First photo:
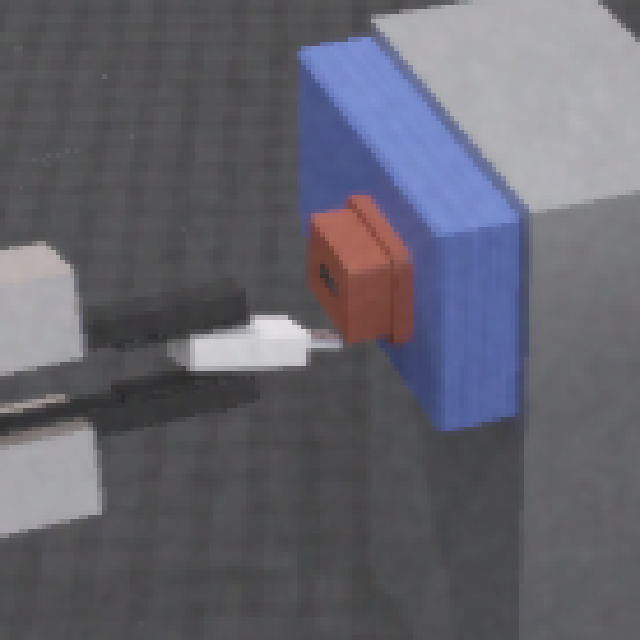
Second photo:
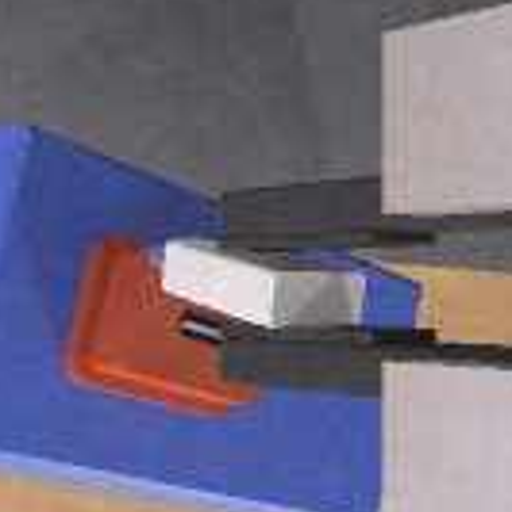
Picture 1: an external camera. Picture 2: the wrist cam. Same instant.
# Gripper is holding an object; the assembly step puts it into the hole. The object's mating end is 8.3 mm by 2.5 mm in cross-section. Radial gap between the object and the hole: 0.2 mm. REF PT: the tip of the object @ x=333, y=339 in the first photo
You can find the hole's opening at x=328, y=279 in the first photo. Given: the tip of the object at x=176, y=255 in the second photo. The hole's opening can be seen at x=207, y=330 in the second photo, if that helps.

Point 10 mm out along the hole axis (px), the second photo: x=257, y=332
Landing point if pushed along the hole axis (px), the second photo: x=167, y=255

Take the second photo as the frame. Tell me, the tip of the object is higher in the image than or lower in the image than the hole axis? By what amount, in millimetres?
Higher, 9 mm
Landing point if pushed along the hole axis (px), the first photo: x=344, y=337
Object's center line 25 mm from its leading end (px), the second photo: x=298, y=293

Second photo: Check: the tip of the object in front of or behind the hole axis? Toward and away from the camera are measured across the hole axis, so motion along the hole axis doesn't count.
In front

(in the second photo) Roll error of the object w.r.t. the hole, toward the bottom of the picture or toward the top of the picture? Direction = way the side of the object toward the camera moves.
Down

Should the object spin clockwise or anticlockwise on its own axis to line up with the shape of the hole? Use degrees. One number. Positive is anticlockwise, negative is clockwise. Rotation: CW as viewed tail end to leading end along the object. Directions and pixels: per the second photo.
-16

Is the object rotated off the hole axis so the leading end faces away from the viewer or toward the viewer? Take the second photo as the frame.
Away

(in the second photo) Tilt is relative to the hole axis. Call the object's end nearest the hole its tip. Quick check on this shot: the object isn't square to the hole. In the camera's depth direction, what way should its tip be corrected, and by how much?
Toward the camera, 4°
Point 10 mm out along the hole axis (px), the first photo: x=275, y=290

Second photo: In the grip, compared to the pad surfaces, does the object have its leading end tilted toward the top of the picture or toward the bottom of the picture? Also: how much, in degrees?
Up, 10°

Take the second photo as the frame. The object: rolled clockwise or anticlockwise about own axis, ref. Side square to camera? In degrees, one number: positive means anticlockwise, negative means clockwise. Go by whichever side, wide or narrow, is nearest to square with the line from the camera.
14
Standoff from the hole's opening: 2 mm
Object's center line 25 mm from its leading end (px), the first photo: x=200, y=346

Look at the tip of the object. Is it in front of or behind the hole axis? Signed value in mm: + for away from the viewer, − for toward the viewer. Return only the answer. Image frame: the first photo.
-3

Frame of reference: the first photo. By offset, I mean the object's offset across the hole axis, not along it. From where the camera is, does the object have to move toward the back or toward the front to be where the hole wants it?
back
